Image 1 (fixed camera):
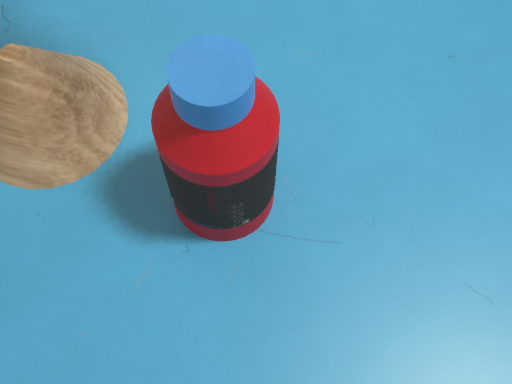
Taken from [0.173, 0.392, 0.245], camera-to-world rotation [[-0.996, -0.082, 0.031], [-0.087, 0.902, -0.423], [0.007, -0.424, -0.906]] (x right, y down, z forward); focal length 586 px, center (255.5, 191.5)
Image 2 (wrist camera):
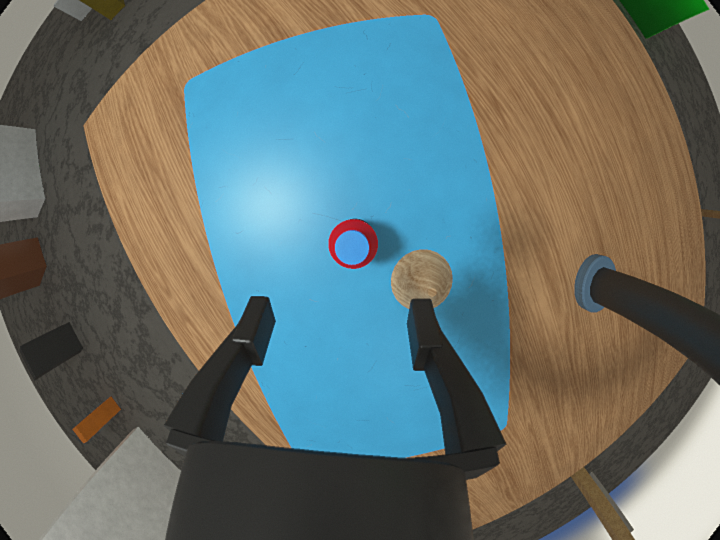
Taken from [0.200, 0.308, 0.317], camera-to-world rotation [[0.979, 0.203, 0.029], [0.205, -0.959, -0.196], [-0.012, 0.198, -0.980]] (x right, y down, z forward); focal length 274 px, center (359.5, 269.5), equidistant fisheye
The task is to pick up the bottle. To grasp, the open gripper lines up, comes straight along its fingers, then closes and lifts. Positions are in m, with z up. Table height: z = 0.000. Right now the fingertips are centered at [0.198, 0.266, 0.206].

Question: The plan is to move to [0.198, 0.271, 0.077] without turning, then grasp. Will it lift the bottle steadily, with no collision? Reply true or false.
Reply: true

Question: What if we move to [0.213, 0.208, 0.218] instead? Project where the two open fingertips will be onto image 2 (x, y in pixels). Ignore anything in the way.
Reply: [286, 428] and [407, 432]

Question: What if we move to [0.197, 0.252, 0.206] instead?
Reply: [267, 337] and [397, 341]

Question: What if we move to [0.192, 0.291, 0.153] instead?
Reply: [296, 240] and [394, 240]

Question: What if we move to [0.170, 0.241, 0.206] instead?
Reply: [217, 341] and [334, 349]

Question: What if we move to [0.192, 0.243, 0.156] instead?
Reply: [283, 315] and [376, 317]

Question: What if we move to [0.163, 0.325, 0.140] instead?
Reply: [269, 182] and [359, 179]

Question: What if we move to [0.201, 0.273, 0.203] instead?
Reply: [282, 295] and [417, 297]

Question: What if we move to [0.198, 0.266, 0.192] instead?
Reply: [281, 300] and [403, 302]
